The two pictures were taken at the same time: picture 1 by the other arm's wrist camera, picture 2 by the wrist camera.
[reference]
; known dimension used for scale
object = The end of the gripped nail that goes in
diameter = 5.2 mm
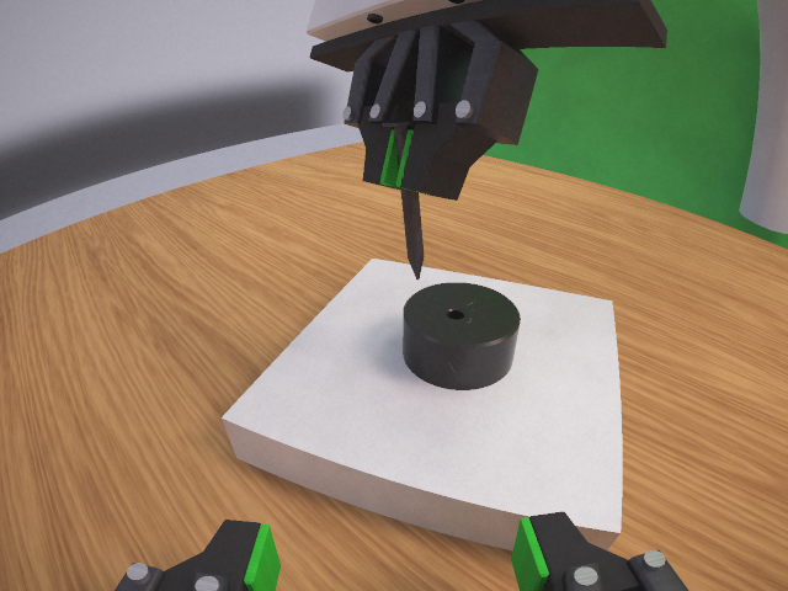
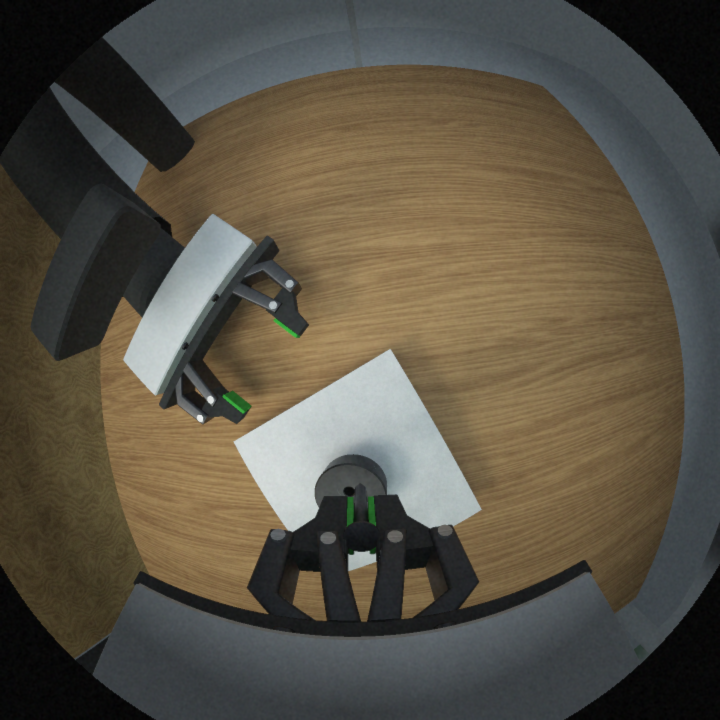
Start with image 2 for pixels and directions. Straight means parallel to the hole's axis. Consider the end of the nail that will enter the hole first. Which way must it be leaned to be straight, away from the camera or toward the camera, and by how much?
Toward the camera, 4°

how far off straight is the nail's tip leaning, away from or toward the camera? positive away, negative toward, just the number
+4°

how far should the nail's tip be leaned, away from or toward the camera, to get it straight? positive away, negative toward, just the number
-4°

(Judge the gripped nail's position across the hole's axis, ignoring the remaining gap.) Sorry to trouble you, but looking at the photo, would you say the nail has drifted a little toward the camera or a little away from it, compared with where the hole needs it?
toward

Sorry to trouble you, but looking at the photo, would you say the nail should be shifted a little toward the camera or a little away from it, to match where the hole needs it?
away

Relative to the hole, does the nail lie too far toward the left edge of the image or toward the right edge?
It lies too far toward the right edge.

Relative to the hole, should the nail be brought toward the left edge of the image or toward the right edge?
It should be brought toward the left edge.

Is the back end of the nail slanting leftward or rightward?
It slants rightward.
